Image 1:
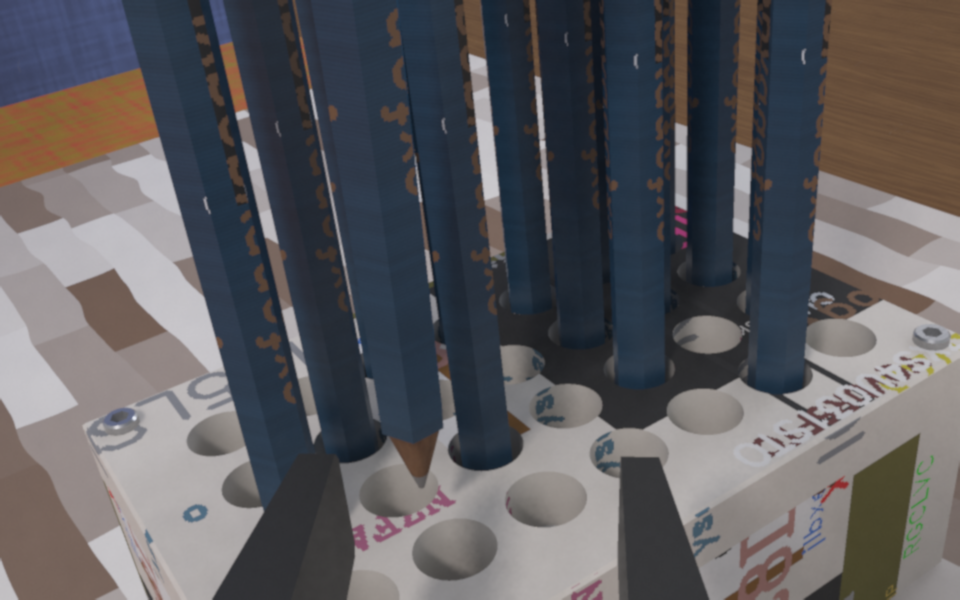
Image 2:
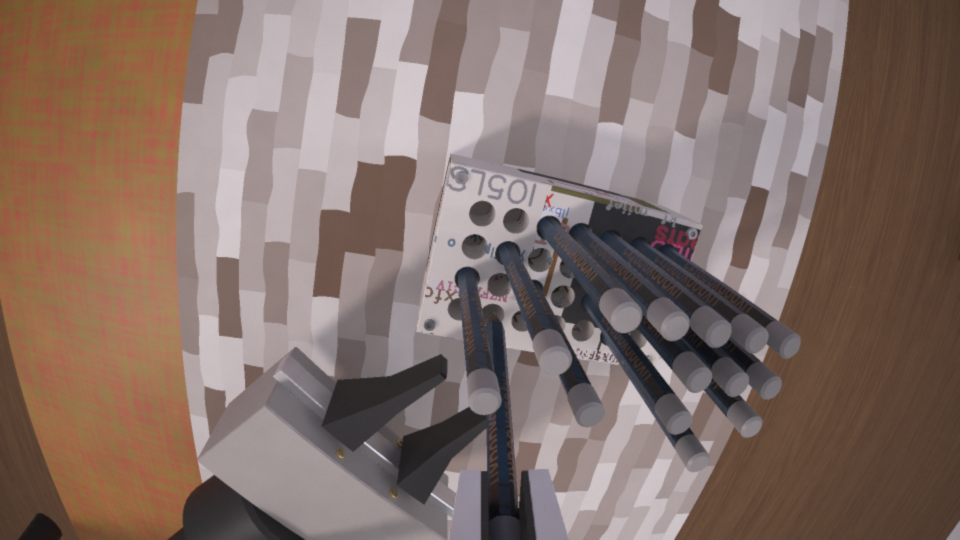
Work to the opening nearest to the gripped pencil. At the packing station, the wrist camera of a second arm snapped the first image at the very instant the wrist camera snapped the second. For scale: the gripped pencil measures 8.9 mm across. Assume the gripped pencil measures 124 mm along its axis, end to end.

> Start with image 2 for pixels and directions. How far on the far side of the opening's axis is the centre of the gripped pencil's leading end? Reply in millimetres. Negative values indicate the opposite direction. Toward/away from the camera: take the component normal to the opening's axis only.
-4.8
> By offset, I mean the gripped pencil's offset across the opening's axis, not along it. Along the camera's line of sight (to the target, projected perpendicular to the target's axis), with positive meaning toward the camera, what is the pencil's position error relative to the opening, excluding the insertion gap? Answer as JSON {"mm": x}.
{"mm": 4.8}
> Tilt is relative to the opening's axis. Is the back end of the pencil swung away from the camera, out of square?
Yes
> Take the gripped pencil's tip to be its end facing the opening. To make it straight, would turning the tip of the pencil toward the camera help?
No
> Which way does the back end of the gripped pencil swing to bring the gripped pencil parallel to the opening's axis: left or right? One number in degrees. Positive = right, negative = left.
6
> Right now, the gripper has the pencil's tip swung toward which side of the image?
Right
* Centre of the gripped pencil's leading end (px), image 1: x=421, y=485
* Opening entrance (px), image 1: x=454, y=548
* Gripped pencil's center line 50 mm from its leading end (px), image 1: x=378, y=170
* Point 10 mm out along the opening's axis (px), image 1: x=446, y=493
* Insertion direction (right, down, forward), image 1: [0.10, 0.85, 0.52]
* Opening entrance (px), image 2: x=492, y=315
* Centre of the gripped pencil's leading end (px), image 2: x=493, y=313
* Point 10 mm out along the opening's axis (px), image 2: x=494, y=323
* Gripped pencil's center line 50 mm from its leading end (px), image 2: x=497, y=382
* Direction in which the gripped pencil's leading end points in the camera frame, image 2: [0.00, -0.43, 0.90]
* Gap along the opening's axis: 8.8 mm
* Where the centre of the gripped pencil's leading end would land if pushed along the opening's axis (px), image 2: x=492, y=305
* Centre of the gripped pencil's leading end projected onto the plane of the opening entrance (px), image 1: x=429, y=533
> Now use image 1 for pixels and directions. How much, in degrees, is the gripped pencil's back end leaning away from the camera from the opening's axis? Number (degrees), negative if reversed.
-8
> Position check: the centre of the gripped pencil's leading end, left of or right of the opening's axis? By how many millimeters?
Left, 3.1 mm
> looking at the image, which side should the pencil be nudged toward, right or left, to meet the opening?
right
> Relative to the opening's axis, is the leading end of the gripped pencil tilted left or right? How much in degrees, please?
Left, 1°
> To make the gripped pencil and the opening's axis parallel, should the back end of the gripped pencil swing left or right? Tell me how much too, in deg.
Left, 1°
